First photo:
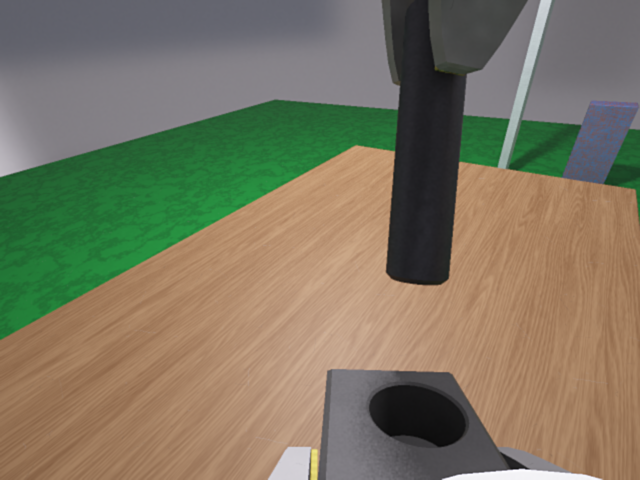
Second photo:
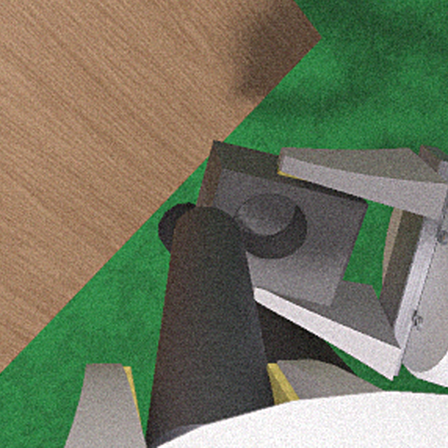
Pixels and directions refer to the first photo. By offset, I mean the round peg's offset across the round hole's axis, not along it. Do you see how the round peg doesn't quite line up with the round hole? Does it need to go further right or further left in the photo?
It needs to go further right.
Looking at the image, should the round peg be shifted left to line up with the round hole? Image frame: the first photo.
No
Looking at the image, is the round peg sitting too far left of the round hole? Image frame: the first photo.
Yes
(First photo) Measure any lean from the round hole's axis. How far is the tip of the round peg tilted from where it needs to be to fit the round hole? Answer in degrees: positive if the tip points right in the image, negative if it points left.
-3°
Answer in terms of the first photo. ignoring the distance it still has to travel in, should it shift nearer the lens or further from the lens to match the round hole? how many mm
nearer the lens, 28.3 mm
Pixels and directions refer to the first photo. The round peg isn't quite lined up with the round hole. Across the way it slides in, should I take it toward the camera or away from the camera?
toward
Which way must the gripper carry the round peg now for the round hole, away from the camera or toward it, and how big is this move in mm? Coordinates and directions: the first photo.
Toward the camera, 28.3 mm.
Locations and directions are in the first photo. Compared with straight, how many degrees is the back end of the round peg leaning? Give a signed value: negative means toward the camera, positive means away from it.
+6°
